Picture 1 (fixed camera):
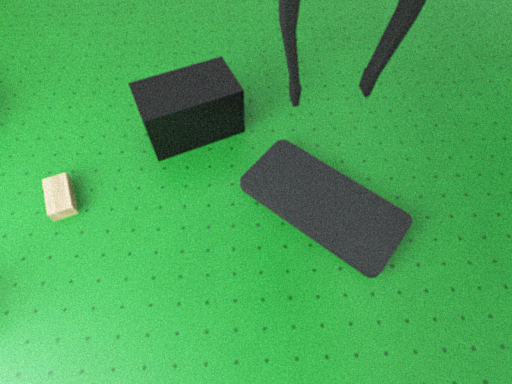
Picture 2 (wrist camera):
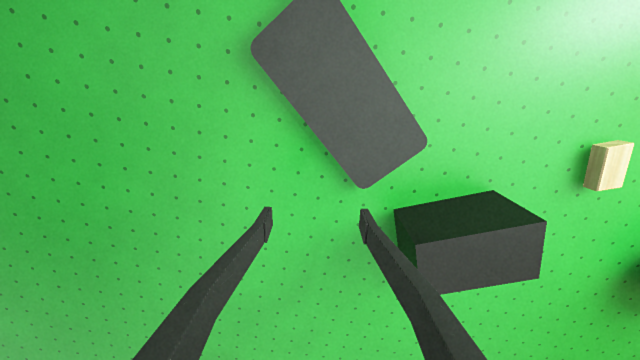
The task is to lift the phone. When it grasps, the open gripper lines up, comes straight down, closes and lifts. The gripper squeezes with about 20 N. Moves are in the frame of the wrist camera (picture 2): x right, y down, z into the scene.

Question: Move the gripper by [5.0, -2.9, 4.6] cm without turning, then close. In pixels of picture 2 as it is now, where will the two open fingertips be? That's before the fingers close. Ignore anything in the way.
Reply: [336, 177] and [405, 178]

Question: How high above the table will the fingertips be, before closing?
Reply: 0.8 cm

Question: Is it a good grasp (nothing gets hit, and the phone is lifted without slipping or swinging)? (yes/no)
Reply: no

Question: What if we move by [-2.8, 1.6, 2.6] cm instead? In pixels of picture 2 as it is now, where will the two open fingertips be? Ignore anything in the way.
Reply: [245, 230] and [321, 231]

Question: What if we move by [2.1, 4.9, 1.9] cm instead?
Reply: [303, 272] and [381, 273]

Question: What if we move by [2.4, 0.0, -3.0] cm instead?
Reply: [301, 223] and [406, 225]

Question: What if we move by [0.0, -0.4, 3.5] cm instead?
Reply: [280, 206] and [352, 207]
